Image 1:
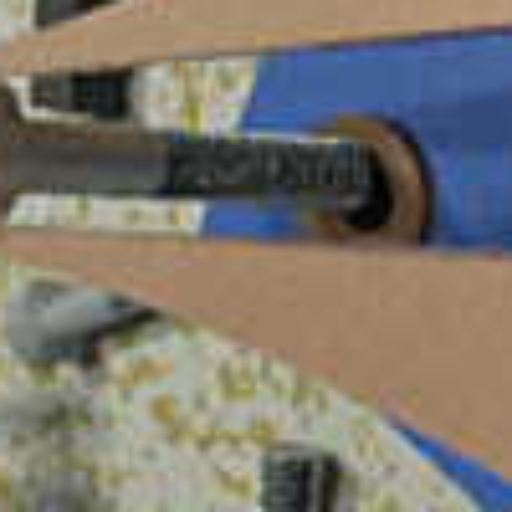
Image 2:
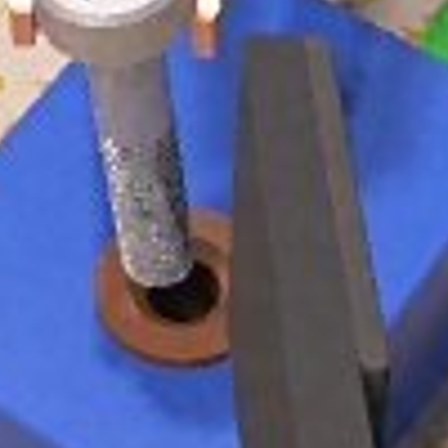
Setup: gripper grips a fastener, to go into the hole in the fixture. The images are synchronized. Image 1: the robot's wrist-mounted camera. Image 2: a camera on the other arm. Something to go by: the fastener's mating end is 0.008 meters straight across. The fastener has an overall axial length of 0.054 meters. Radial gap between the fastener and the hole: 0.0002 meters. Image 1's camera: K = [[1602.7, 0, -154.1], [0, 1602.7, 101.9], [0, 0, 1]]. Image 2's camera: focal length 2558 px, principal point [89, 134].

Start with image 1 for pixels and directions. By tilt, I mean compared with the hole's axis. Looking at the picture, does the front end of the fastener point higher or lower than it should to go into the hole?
lower
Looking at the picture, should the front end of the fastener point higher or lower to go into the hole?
higher
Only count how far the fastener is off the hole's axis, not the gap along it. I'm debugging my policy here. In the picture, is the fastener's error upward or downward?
Upward
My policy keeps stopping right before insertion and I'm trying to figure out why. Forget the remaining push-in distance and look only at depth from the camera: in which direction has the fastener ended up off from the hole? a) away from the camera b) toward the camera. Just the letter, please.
b
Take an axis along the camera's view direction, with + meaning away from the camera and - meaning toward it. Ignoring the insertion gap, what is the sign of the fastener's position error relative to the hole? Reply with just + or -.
-
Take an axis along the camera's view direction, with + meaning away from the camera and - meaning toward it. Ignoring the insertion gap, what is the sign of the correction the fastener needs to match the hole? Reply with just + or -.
+
